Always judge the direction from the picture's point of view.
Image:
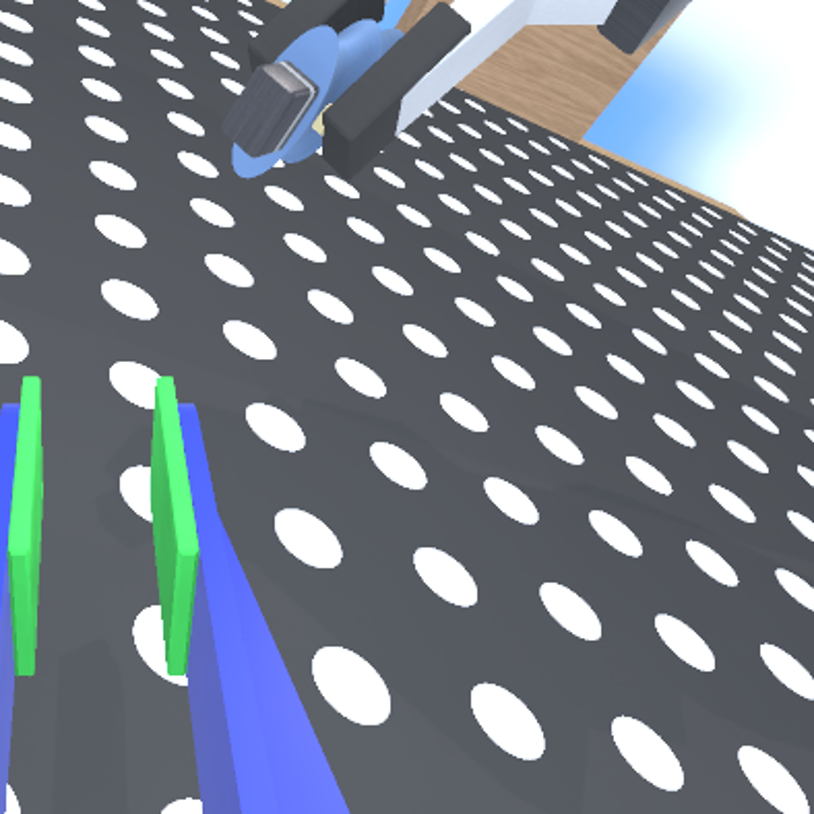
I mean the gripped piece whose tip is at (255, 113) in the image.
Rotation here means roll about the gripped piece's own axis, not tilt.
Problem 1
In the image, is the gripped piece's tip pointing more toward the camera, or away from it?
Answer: toward
